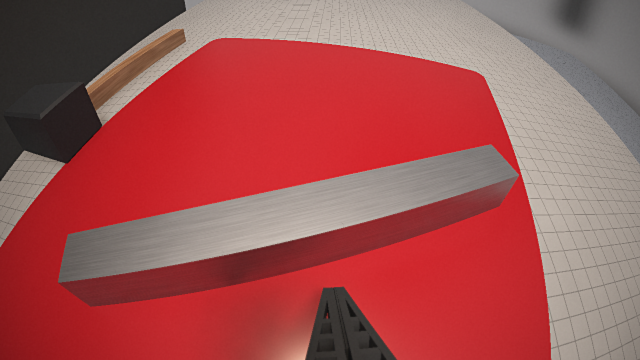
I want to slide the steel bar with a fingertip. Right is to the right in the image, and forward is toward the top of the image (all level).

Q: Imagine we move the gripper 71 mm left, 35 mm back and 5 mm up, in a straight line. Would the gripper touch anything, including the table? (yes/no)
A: no

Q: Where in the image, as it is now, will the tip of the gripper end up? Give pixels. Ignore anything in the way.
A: (161, 352)

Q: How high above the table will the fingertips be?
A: 18 mm

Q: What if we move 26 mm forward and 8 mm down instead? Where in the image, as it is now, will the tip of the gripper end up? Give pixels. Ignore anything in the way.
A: (331, 251)

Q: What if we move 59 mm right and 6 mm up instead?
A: (461, 280)

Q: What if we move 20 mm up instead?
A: (336, 274)

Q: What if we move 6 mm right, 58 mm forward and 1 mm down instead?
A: (340, 195)

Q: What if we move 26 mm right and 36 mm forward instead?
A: (382, 226)

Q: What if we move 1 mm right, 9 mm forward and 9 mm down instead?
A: (333, 282)
